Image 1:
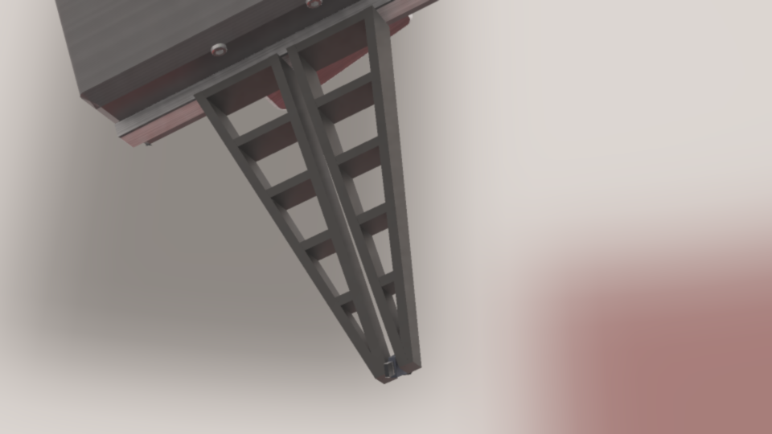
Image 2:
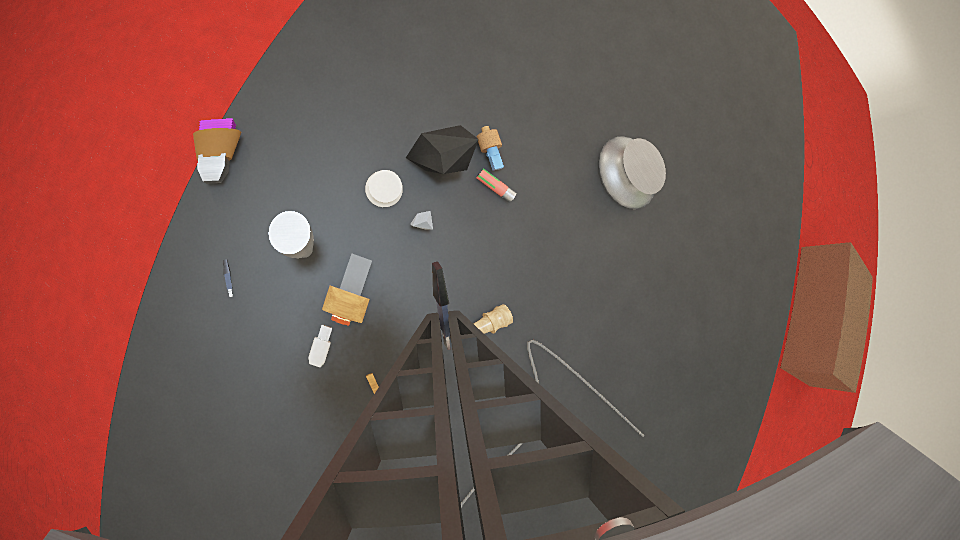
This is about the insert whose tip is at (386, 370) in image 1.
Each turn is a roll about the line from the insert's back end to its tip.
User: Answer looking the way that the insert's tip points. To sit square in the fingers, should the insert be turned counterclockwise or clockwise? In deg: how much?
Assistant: clockwise, 17°
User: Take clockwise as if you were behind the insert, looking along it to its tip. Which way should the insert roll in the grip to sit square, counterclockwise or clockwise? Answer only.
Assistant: clockwise
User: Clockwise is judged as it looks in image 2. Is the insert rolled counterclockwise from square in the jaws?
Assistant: yes
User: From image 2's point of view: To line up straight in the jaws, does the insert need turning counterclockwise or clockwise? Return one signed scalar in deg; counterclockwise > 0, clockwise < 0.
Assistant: -17
